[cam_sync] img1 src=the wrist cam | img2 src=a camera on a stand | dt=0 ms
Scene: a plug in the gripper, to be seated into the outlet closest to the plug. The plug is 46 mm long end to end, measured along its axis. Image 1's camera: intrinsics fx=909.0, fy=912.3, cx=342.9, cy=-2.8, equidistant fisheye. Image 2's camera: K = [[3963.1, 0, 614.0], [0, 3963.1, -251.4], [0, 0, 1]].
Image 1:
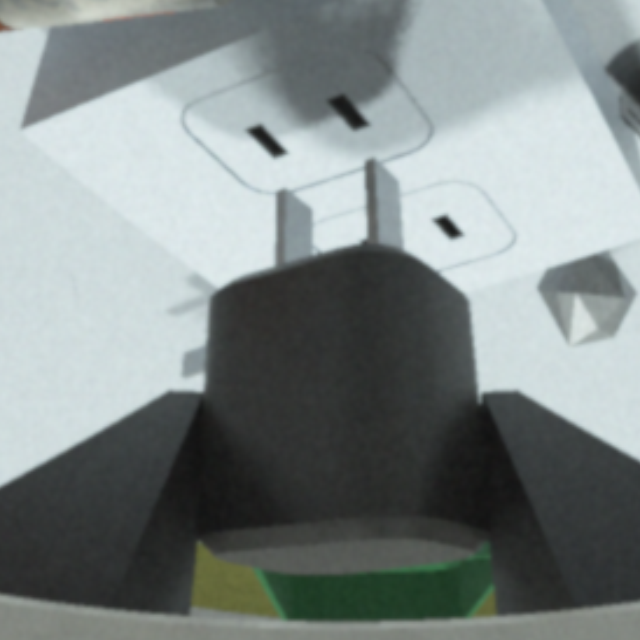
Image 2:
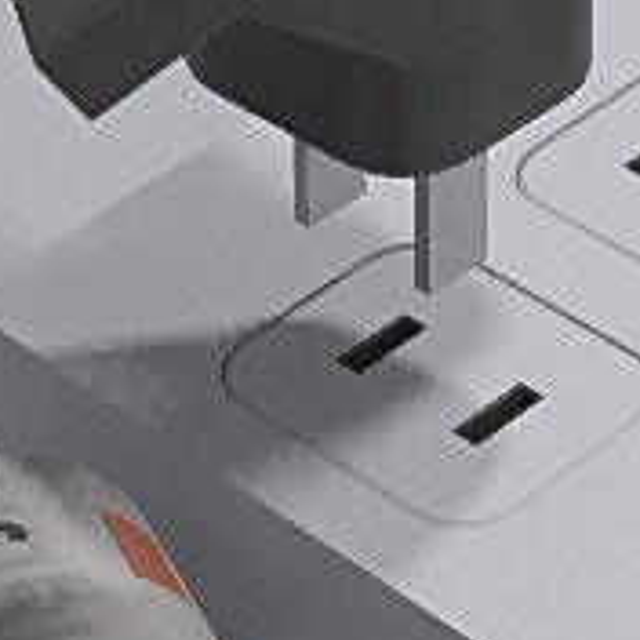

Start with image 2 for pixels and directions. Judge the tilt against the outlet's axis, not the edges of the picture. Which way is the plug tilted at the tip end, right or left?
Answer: Left
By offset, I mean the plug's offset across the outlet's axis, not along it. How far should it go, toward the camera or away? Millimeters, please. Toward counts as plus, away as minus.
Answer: +3.5 mm
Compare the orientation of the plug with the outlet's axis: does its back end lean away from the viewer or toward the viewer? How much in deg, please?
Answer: 2° away
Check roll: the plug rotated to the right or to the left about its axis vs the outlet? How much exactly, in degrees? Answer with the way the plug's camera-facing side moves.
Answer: 2° right
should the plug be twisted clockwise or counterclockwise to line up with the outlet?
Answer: clockwise
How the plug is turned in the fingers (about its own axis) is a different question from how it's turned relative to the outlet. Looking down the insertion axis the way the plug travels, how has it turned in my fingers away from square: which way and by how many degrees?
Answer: Counterclockwise, 31 degrees
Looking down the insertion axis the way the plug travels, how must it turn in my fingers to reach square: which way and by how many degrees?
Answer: Clockwise, 31 degrees
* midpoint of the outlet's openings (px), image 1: [307, 127]
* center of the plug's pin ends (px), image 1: [337, 183]
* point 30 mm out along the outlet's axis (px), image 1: [302, 330]
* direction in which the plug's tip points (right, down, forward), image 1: [-0.02, -0.73, 0.69]
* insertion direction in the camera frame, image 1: [-0.01, -0.68, 0.73]
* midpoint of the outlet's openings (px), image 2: [439, 378]
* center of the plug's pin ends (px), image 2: [390, 243]
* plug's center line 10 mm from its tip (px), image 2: [389, 135]
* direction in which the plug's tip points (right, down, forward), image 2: [-0.02, 0.87, 0.49]
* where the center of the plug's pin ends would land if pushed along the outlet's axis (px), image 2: [399, 352]
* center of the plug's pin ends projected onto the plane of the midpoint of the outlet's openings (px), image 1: [337, 118]
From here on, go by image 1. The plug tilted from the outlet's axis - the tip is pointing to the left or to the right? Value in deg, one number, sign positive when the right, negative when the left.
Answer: -1
